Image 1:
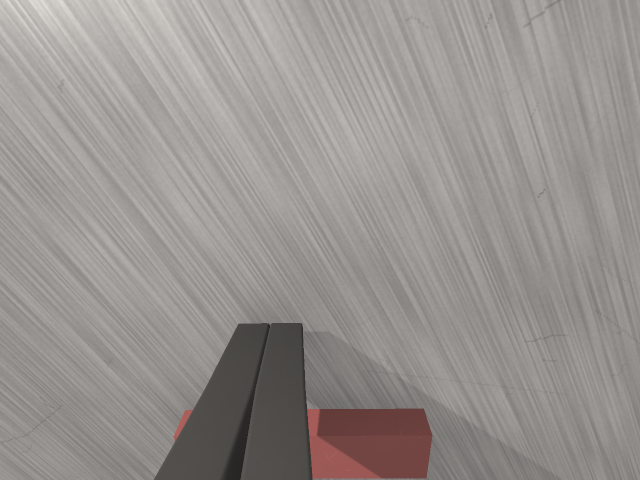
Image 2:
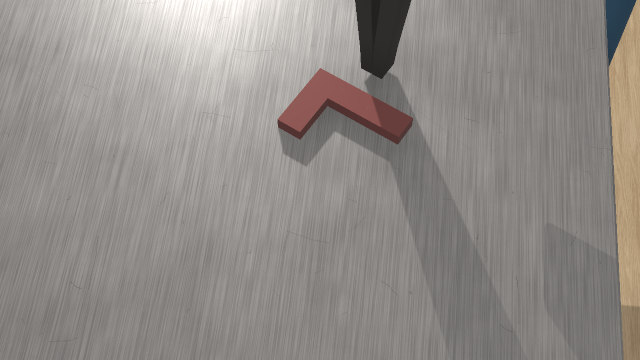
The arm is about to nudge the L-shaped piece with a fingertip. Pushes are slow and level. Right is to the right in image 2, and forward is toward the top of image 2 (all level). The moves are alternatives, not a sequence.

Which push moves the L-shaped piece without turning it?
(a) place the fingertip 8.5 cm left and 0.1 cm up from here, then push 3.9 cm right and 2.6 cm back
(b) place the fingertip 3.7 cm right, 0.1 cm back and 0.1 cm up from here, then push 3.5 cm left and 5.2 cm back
(a)

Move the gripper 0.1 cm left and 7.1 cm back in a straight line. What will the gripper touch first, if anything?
The L-shaped piece

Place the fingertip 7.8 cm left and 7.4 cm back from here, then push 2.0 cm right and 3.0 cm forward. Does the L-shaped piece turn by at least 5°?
Yes.

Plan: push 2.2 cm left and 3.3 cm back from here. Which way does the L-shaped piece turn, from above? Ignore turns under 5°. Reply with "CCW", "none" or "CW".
none

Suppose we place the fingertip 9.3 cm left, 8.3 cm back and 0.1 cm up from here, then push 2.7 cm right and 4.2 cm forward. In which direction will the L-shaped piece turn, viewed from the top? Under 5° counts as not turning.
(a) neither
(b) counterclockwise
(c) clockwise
c

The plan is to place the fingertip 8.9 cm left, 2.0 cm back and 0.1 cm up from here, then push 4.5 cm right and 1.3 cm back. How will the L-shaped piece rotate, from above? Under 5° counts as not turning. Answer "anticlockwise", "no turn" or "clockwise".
no turn
